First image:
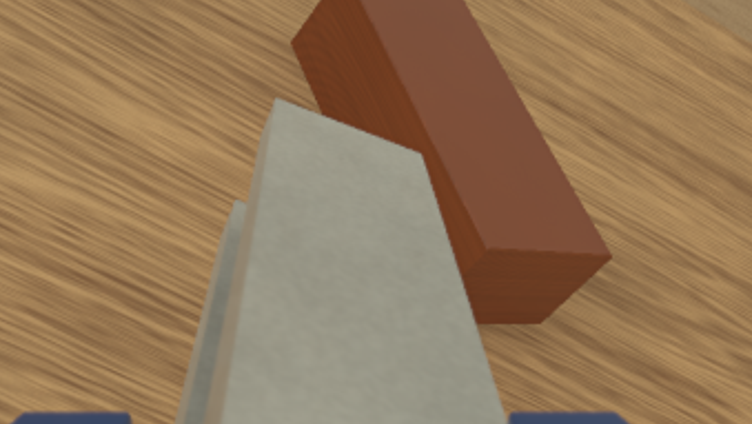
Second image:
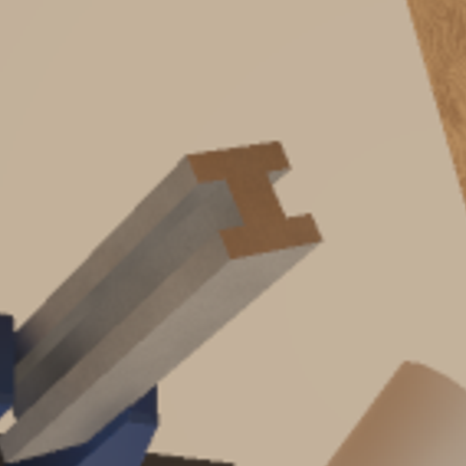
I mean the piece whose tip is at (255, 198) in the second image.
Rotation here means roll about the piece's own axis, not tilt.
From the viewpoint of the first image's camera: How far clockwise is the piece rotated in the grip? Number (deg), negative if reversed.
+22
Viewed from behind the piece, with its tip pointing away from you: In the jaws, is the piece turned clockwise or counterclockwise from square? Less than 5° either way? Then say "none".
Clockwise
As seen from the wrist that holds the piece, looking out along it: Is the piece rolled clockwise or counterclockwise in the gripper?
Clockwise
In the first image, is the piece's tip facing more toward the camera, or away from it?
Away
